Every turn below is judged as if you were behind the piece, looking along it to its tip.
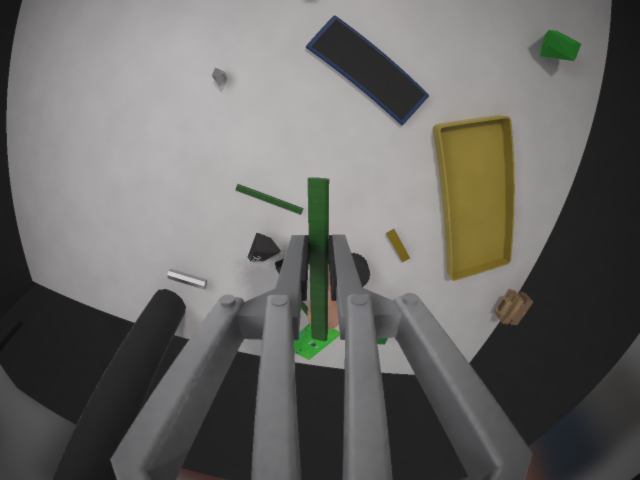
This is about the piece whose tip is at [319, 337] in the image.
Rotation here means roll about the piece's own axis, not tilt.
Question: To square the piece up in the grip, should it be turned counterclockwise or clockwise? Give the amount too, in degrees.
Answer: counterclockwise, 19.9°
